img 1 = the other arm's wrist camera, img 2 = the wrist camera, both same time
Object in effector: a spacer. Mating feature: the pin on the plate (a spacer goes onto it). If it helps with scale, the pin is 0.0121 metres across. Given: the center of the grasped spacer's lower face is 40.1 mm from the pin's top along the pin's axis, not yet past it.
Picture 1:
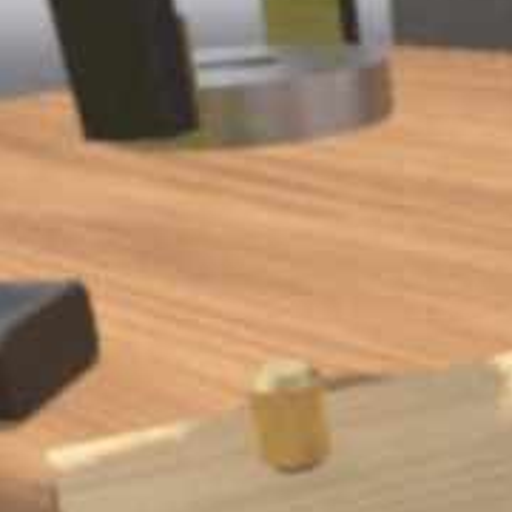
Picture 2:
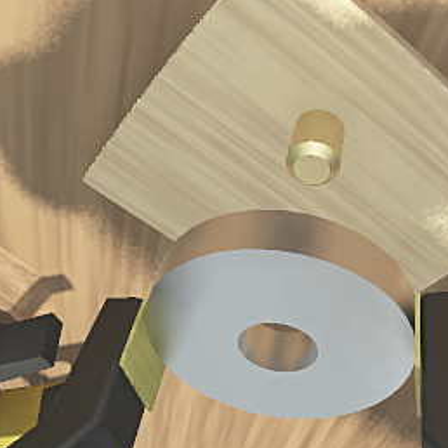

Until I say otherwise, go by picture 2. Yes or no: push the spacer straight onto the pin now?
Yes. It's lined up and straight, so guide it straight on.
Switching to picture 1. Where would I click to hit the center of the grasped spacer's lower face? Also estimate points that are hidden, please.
[246, 122]
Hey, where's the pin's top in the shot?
[283, 367]
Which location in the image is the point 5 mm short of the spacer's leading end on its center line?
[241, 88]
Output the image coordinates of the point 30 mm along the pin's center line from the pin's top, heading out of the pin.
[258, 188]
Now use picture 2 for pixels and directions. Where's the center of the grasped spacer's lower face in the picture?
[284, 308]
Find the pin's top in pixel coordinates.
[311, 169]
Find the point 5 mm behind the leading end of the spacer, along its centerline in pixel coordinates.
[280, 331]
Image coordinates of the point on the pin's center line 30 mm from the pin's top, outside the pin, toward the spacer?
[292, 268]
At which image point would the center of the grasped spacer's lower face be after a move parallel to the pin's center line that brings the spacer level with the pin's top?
[311, 168]
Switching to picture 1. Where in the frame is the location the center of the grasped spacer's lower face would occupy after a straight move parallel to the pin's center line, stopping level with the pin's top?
[281, 367]
